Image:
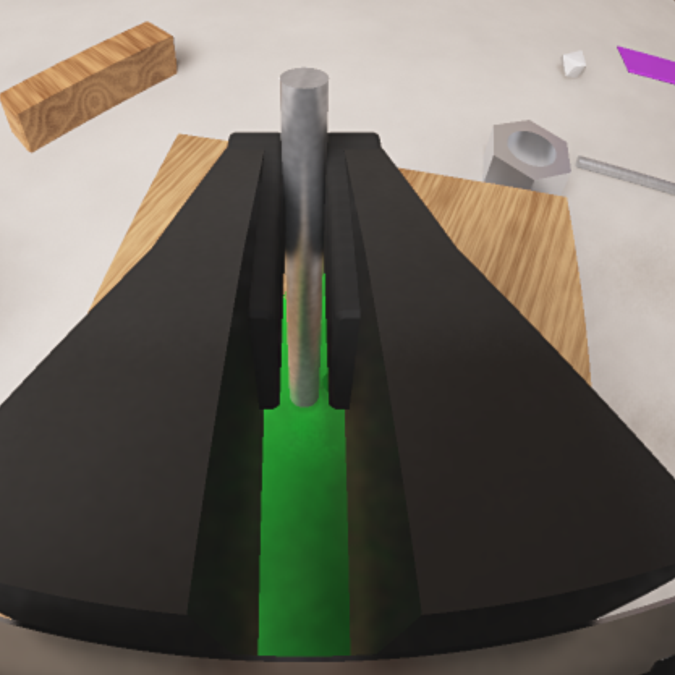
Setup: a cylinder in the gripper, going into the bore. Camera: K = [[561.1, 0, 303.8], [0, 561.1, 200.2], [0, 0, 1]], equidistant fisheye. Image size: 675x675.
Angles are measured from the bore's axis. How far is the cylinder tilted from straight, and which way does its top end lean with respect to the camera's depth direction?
9 degrees, top end away from the camera
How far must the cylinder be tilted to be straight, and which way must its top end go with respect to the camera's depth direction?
9 degrees, top end toward the camera
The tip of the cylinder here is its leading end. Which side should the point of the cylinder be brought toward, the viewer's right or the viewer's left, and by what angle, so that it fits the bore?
The viewer's left, 3°
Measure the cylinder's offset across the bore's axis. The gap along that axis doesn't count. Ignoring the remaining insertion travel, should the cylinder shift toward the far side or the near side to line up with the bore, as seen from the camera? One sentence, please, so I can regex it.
It should shift toward the far side.
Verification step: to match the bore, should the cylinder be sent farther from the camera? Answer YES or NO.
YES
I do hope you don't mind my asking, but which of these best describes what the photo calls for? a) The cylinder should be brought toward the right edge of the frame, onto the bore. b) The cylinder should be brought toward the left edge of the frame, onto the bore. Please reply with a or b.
a
